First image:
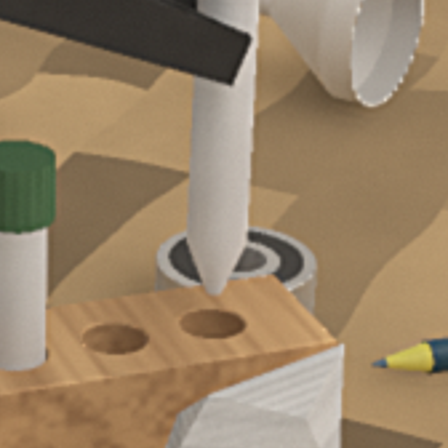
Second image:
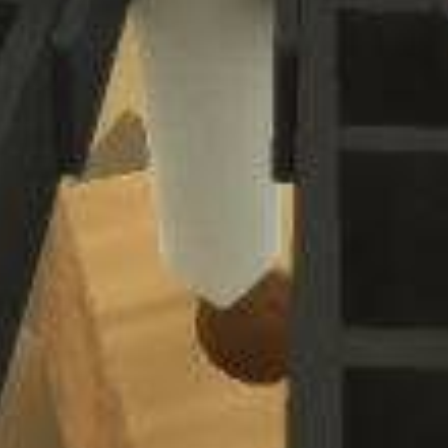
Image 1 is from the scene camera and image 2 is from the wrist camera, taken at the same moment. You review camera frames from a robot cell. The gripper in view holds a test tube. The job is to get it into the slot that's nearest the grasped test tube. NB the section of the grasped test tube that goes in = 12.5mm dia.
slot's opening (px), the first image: (211, 322)
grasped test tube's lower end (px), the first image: (213, 292)
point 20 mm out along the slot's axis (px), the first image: (215, 234)
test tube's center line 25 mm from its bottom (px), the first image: (219, 175)
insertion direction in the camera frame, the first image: [-0.02, 0.93, 0.37]
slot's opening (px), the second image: (258, 322)
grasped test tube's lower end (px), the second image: (223, 293)
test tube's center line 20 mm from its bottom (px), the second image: (217, 184)
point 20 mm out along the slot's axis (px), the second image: (290, 222)
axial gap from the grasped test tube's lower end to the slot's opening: 4.7 mm
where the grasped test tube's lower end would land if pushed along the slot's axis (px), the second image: (217, 315)
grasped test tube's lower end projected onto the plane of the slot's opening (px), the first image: (212, 312)

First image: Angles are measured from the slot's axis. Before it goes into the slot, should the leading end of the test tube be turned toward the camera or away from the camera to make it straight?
away

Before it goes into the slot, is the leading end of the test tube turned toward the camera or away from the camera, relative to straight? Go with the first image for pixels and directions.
toward

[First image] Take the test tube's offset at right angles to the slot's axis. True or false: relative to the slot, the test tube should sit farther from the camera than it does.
False

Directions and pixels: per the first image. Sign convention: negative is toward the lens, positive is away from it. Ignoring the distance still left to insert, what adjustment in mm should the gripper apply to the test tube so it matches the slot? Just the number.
-4.5
